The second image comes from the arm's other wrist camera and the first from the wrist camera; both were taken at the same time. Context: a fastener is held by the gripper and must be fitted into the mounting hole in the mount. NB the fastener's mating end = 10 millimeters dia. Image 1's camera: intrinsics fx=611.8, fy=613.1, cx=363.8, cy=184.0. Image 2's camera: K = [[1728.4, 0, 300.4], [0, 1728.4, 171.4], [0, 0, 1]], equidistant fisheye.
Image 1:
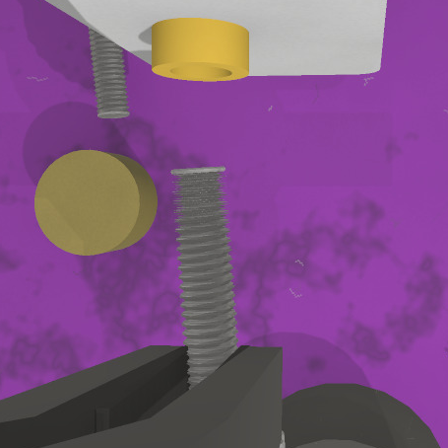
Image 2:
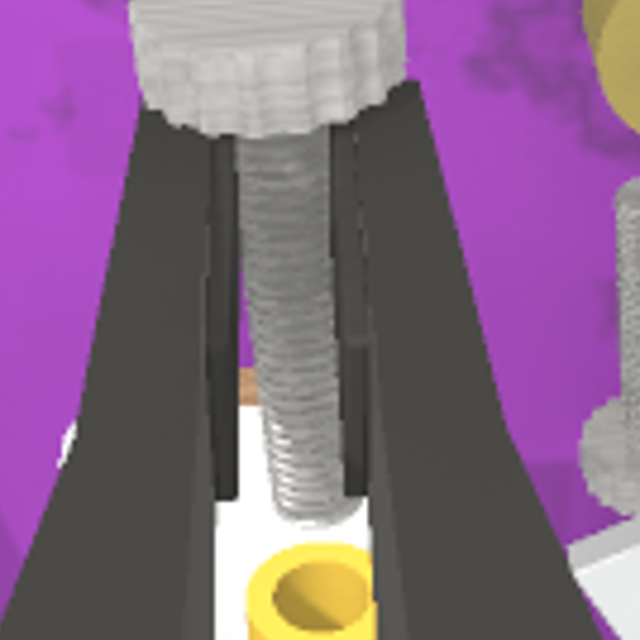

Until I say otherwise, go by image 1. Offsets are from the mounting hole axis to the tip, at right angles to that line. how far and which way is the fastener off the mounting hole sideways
0.7 mm left
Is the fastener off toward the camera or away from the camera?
toward the camera
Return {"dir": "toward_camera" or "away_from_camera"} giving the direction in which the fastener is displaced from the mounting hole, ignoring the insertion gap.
{"dir": "toward_camera"}
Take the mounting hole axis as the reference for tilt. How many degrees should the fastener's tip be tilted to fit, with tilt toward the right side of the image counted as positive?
4°
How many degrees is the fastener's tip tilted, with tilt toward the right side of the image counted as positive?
-4°
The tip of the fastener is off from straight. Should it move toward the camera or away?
away
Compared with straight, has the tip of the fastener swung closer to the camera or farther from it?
closer
